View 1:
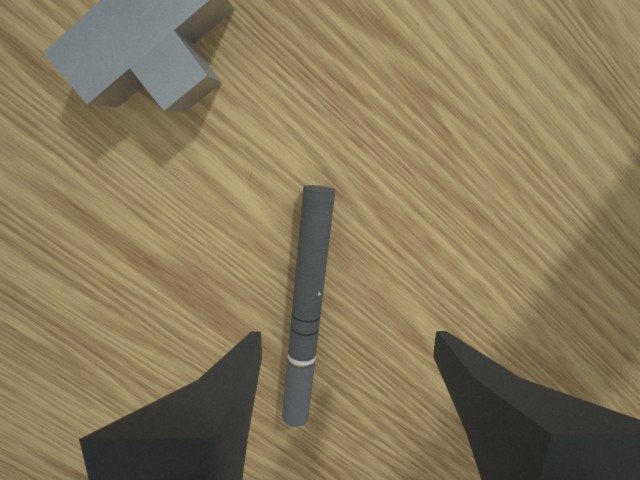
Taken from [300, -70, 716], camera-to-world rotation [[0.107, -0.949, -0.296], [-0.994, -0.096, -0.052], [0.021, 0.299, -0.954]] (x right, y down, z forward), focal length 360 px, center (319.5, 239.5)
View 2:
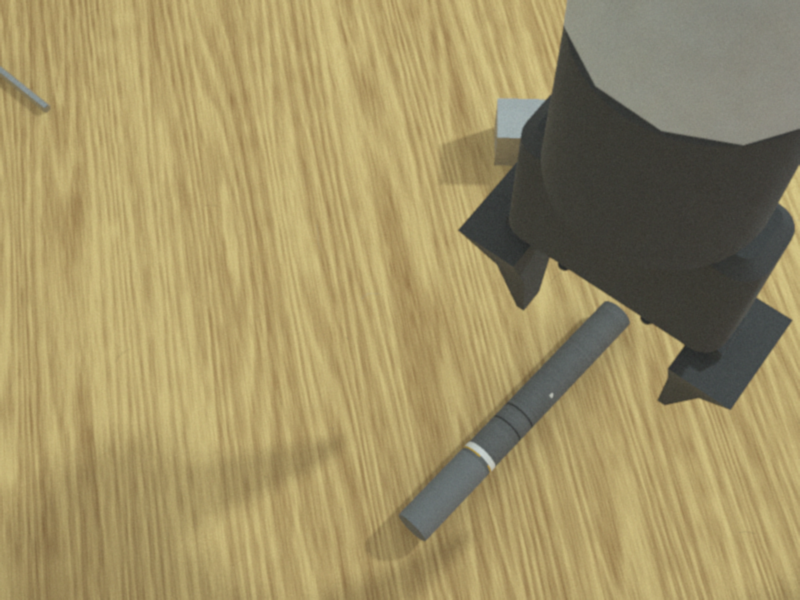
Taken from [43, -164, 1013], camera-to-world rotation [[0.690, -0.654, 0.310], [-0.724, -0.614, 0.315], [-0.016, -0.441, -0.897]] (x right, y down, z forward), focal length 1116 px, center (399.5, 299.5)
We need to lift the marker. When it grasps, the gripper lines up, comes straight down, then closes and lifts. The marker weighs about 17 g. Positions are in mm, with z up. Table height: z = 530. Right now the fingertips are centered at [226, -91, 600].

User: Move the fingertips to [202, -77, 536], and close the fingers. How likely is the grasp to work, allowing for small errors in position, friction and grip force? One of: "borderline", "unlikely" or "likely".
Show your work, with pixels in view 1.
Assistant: Open fingertips: [249, 311] and [364, 311]
Their height above the table: 6 mm
Way in: clear.
The fingers overlap it by 10 mm from their tips.
Width at the pads: 16 mm
Once gripped, the pads press on it head-on.
Weight: about 17 g
Center of mass: [306, 314], 1 mm horizontally from the middle of where it's gripped
The pads can hold that.
Answer: likely
